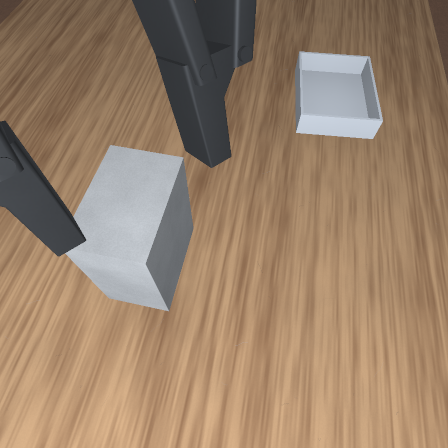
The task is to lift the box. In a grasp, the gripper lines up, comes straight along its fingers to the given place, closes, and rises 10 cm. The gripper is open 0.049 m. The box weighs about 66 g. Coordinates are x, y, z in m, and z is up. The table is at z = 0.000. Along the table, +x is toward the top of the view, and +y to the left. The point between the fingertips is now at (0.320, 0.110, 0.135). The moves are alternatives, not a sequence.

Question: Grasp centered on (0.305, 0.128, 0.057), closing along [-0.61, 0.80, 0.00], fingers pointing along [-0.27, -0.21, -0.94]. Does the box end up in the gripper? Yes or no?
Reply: No

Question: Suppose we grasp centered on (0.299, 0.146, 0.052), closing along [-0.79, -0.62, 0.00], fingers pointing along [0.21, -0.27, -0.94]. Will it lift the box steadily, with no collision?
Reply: No
